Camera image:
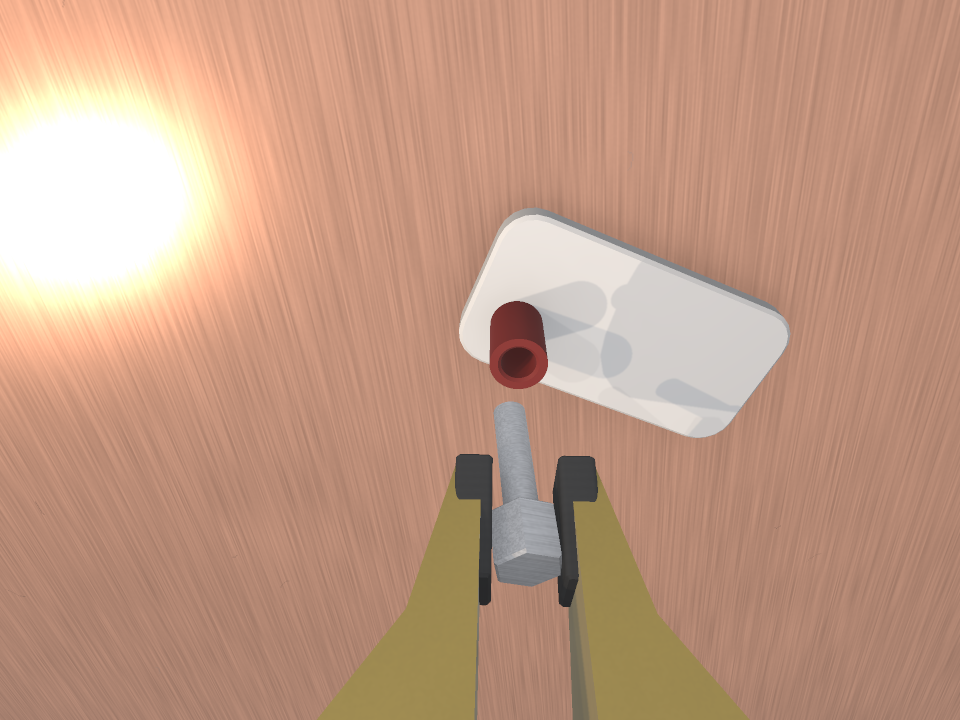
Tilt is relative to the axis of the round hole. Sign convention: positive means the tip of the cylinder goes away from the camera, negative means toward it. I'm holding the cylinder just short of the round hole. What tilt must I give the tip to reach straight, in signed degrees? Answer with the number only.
13.8
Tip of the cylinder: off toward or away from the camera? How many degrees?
Toward, 13.8°
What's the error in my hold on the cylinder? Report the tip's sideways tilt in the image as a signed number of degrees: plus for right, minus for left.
-4.0°
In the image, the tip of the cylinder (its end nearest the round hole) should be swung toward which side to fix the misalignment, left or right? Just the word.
right
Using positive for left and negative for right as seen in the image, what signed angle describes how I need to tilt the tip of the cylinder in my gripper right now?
-4.0°
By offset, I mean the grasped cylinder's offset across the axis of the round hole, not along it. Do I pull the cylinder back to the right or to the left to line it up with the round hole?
right
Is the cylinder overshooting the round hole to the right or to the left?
left
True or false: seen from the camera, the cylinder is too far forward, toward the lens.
False
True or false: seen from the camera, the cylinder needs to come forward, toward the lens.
True
